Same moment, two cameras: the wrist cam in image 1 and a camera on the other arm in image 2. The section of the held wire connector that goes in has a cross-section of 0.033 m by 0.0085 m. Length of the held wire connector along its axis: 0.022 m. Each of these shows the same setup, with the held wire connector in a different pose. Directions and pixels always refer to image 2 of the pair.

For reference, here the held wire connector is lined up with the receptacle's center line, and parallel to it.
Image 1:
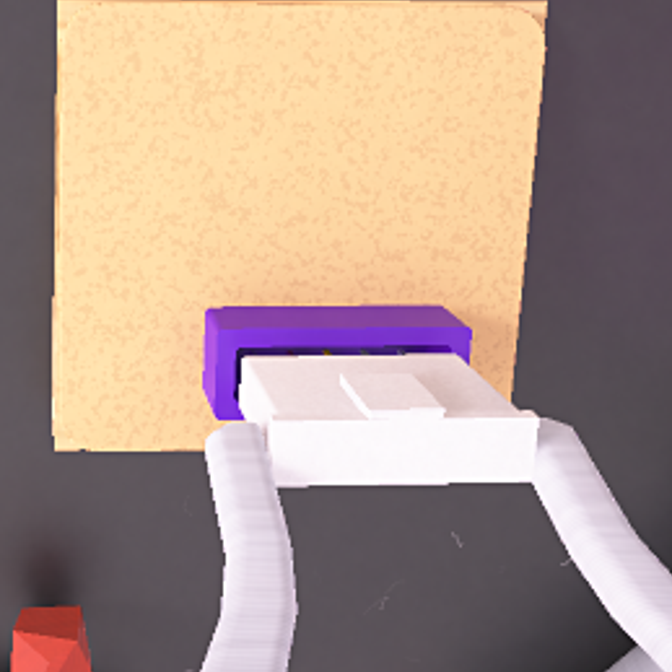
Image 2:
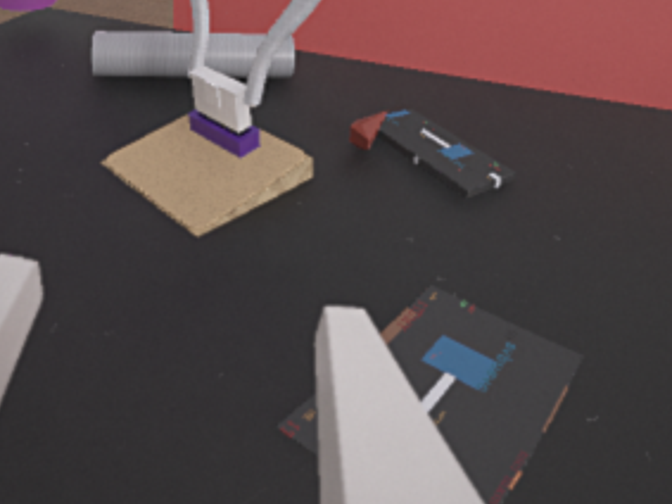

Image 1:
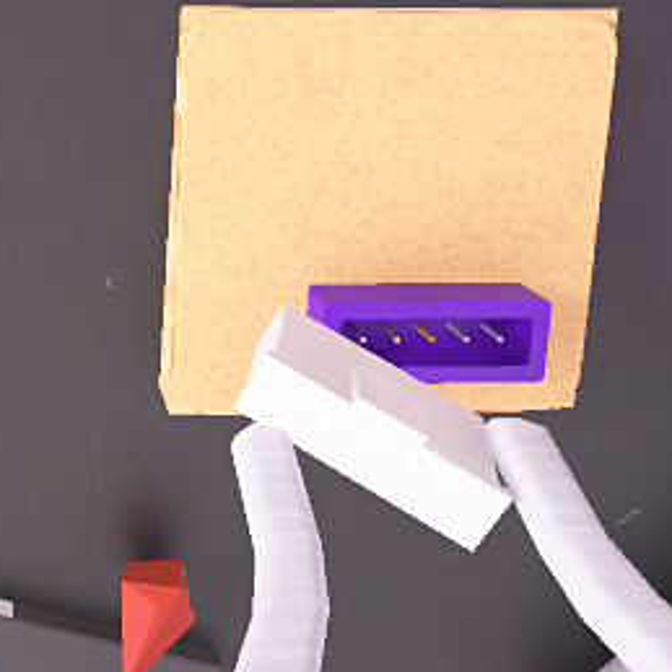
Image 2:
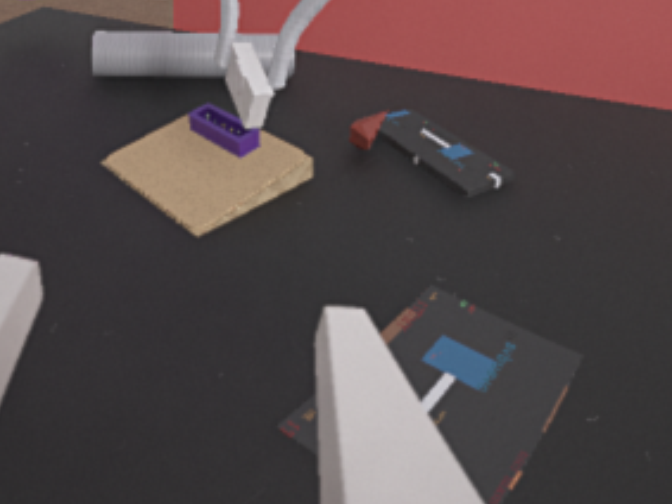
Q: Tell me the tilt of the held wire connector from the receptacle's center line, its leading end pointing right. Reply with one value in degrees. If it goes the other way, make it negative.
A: -13
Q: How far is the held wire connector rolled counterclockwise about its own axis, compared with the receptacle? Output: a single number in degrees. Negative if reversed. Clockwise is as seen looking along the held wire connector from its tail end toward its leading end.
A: -26
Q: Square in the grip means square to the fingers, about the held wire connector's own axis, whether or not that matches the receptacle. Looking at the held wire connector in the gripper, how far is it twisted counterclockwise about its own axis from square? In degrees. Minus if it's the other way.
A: -26
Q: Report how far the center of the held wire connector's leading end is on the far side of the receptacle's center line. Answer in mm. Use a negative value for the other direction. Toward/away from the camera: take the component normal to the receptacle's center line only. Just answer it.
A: -16
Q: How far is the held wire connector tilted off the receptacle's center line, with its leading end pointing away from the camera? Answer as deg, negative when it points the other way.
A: 14
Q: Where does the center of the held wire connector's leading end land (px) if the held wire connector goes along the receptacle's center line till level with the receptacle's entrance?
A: (245, 137)

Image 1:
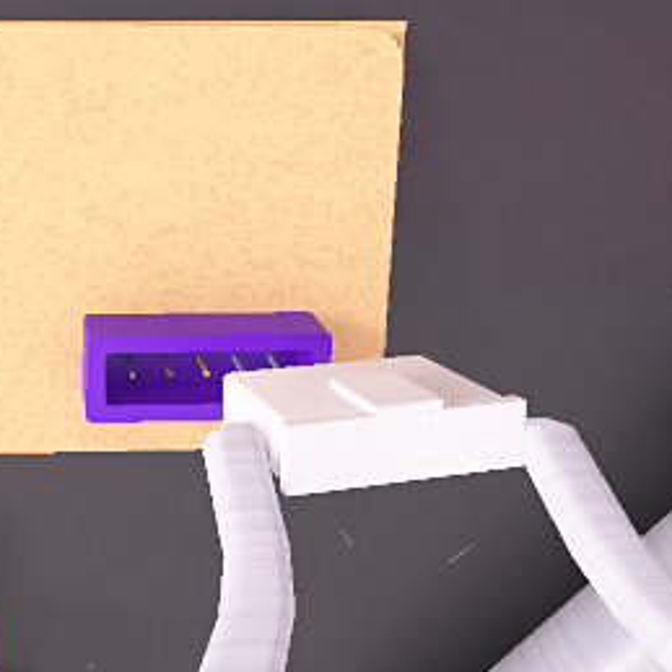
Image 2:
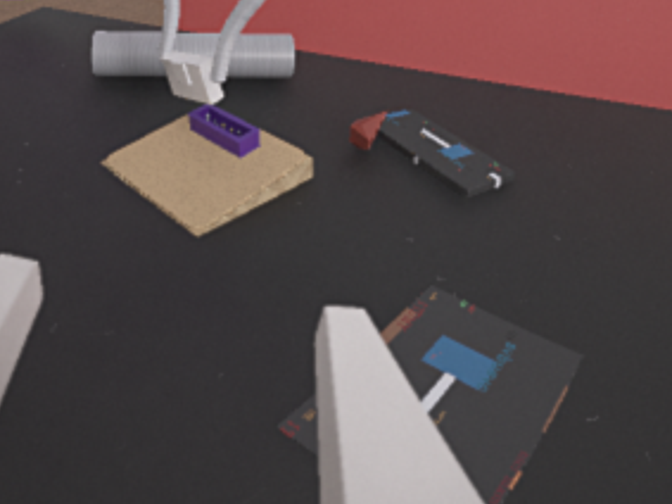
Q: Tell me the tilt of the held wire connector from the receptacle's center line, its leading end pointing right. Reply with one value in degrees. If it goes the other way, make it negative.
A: 11
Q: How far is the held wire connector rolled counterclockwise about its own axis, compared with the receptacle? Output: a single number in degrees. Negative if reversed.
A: 0
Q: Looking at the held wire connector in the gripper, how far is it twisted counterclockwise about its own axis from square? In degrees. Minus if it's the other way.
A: 1
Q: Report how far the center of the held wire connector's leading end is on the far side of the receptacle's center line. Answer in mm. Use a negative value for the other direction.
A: 11
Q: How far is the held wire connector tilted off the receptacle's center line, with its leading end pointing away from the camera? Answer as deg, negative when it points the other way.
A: -6
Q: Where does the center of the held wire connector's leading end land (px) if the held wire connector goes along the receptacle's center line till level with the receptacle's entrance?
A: (199, 112)

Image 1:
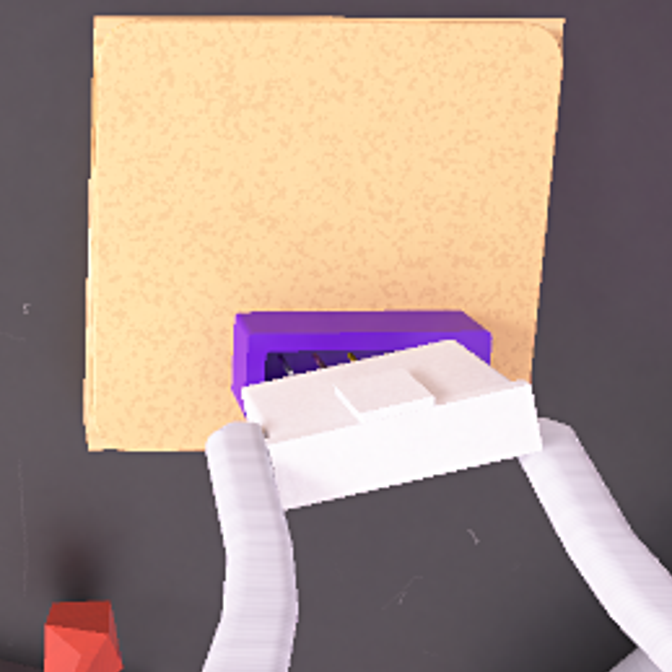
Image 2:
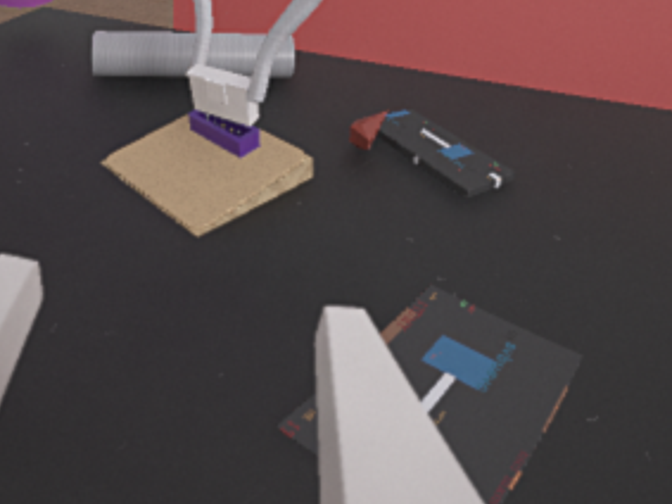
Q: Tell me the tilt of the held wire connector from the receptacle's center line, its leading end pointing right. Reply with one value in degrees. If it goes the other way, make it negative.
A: 3
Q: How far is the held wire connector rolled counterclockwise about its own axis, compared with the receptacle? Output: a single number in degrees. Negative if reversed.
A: 13
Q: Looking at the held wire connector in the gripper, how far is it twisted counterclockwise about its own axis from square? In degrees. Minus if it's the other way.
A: 13
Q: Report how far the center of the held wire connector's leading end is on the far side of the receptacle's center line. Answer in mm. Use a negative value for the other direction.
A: -5
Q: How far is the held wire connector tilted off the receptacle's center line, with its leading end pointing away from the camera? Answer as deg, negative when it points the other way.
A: 4
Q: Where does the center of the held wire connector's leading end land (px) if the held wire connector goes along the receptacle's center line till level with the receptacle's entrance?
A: (227, 127)

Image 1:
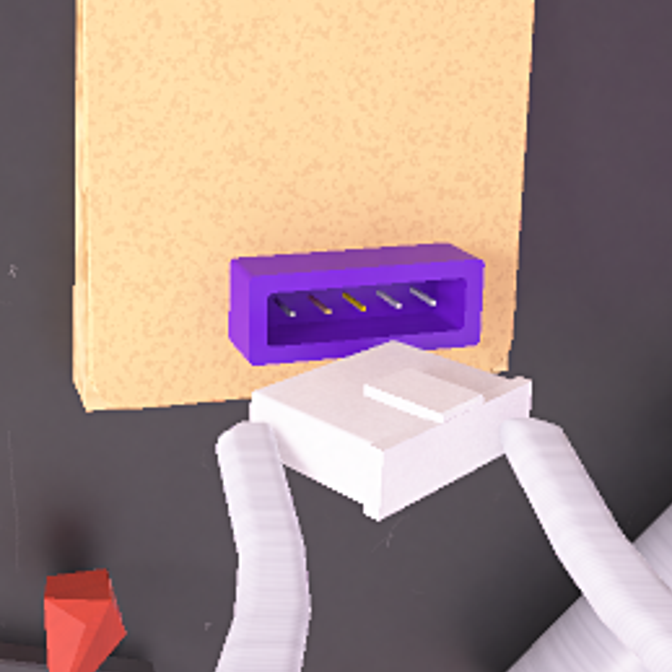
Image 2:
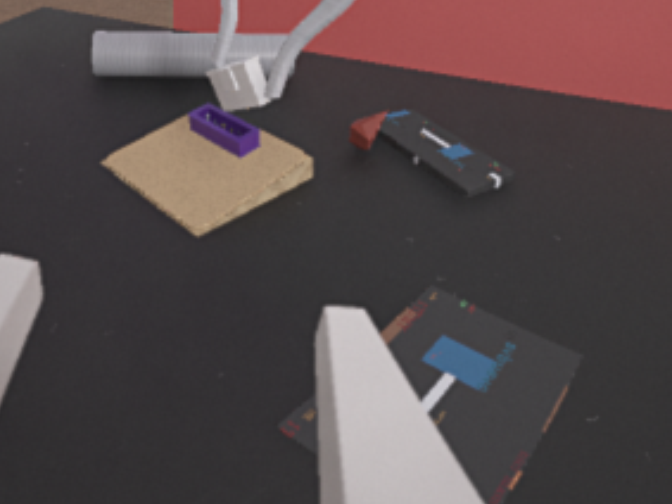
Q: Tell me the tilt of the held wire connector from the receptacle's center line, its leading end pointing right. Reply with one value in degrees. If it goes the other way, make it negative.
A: 18
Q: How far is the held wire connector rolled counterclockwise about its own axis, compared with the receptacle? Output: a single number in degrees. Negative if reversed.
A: -2
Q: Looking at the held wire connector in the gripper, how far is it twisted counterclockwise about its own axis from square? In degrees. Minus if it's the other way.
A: 0
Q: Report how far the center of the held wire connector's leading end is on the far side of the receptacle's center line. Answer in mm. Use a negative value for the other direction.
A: -4
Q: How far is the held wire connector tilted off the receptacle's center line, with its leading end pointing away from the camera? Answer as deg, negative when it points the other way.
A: -22
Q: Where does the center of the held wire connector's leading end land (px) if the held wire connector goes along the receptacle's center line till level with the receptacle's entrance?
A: (249, 124)

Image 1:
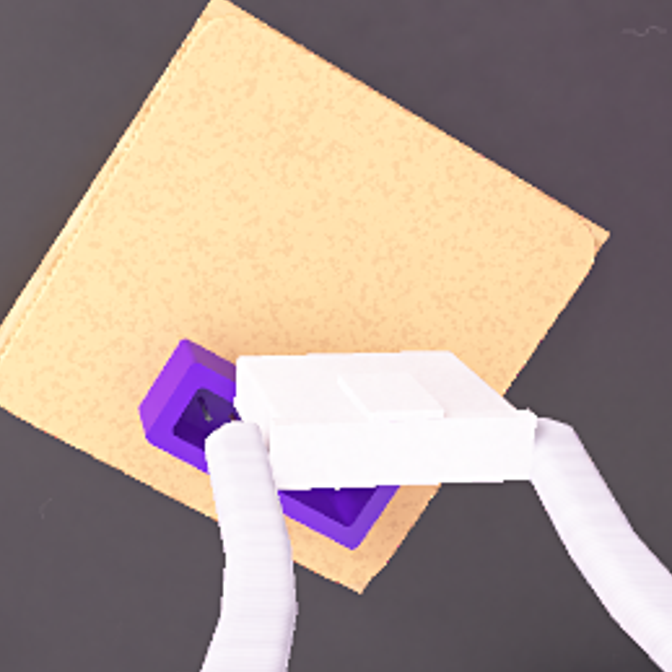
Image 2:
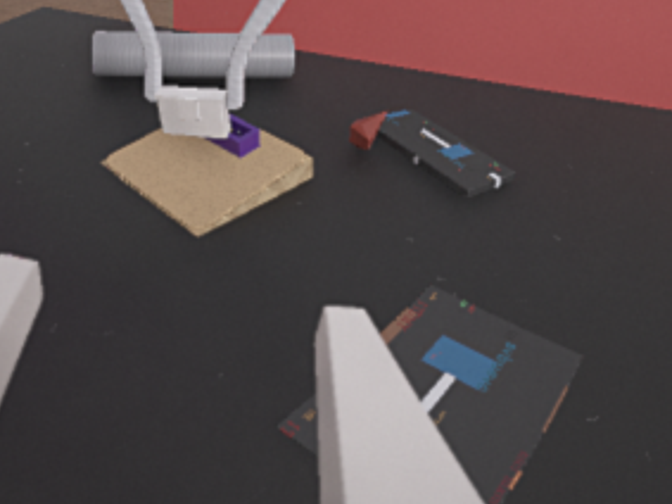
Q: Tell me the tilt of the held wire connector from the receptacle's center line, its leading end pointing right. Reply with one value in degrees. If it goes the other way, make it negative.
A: 2
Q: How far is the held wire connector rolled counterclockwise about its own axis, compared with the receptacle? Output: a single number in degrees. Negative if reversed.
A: 30
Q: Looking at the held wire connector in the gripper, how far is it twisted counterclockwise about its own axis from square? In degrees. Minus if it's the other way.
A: 0
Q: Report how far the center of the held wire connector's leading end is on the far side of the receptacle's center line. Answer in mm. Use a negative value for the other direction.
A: -9
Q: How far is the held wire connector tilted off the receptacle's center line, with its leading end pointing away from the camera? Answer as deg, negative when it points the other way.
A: -2
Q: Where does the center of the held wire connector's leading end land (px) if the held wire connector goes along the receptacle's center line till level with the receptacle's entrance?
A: (197, 134)
